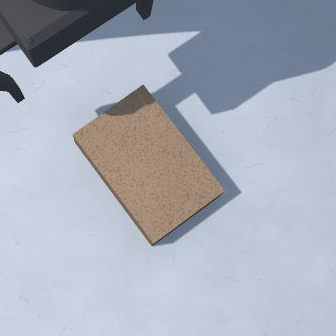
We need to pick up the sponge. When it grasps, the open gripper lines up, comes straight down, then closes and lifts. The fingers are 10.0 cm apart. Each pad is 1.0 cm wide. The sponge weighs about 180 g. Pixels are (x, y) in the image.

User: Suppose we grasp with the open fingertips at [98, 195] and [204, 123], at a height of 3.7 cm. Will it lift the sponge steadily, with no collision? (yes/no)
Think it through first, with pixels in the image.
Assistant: Way in: clear.
Between the pads: nothing. They close 0.7 cm short of it.
Answer: no
